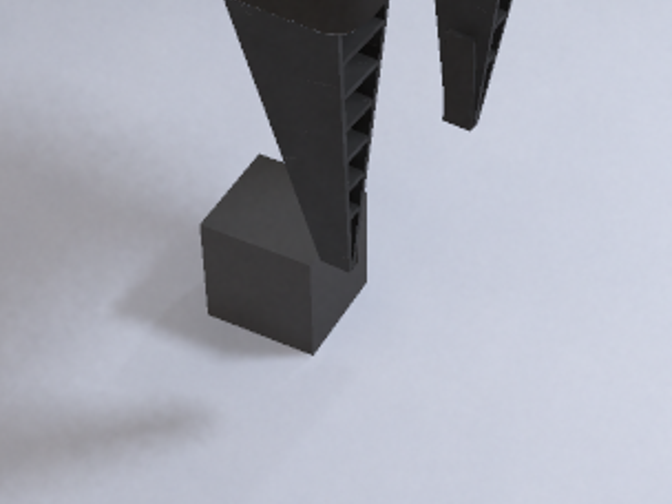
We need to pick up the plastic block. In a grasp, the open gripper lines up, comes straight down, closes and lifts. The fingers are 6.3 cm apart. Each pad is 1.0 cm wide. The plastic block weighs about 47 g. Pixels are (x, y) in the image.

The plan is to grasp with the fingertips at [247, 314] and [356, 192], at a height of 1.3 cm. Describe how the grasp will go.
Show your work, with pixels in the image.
Way in: clear.
The fingers overlap it by 2.6 cm from their tips.
Width at the pads: 3.5 cm
Once gripped, the pads press on it head-on.
Weight: about 47 g
Center of mass: [286, 254], 0.1 cm horizontally from the middle of where it's gripped
The pads can hold that.
Answer: It's held firmly, and lifts cleanly.
